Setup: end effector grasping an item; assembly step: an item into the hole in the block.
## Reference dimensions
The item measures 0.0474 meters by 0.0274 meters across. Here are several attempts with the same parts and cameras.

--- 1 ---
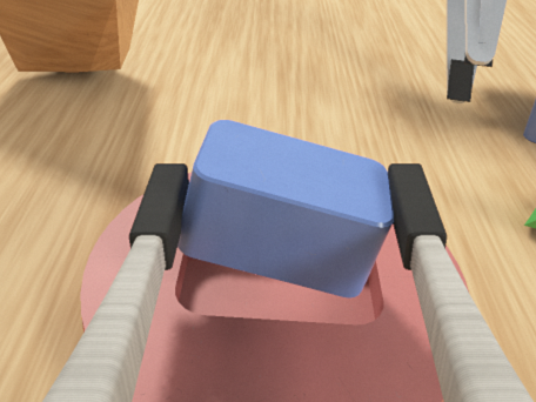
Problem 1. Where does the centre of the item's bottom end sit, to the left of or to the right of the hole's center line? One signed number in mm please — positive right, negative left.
-2.7
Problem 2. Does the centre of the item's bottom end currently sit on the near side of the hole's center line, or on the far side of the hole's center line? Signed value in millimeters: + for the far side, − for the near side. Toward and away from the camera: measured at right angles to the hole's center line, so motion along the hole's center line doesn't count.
-3.2
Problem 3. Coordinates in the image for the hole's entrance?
(280, 269)

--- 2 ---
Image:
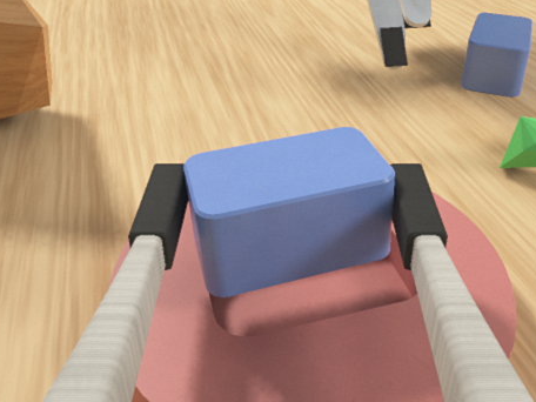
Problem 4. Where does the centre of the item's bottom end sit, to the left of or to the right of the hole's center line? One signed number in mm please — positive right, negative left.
-5.4
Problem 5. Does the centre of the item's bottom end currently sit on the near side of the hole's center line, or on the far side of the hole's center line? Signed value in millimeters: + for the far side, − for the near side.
0.1
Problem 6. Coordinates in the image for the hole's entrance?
(310, 267)
